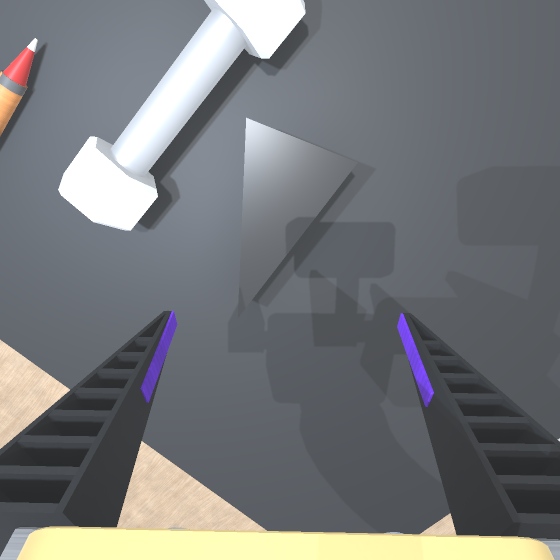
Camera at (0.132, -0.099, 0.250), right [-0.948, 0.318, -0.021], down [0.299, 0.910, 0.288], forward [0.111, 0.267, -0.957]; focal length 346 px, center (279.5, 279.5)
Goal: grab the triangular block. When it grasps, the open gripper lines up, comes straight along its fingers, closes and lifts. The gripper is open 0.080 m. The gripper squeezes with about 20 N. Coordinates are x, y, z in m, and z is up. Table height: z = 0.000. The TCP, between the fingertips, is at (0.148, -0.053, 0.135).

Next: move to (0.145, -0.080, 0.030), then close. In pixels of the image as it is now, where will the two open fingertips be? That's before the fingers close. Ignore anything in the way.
(214, 212) and (341, 213)

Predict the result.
It's held firmly, and lifts cleanly.

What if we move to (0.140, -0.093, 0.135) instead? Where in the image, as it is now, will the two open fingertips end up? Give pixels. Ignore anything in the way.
(150, 203) and (395, 204)

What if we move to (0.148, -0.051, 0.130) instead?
(181, 316) and (395, 318)
